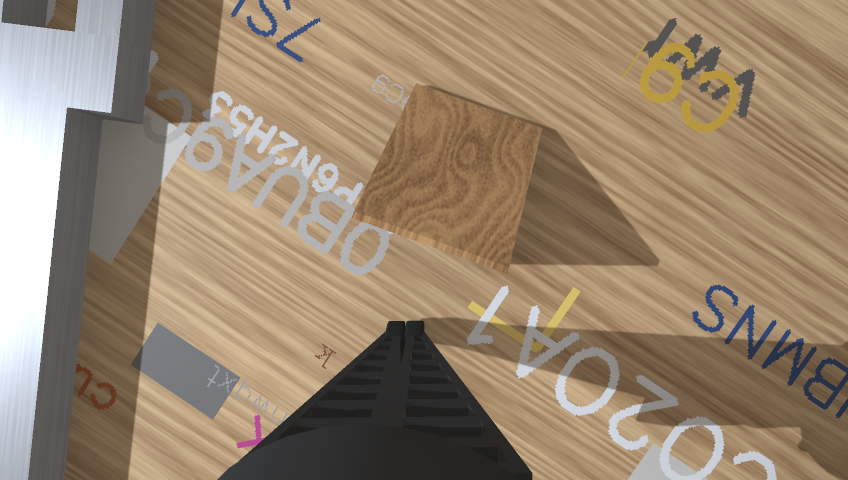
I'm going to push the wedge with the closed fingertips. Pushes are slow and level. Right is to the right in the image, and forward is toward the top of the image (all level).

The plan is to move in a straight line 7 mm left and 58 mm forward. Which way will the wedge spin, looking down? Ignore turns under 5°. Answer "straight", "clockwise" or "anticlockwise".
clockwise

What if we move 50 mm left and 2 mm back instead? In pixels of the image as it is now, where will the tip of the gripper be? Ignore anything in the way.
[265, 335]

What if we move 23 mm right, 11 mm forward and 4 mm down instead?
[470, 298]

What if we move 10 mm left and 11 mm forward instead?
[377, 299]

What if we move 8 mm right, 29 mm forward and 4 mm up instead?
[427, 250]

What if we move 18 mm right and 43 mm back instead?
[455, 452]
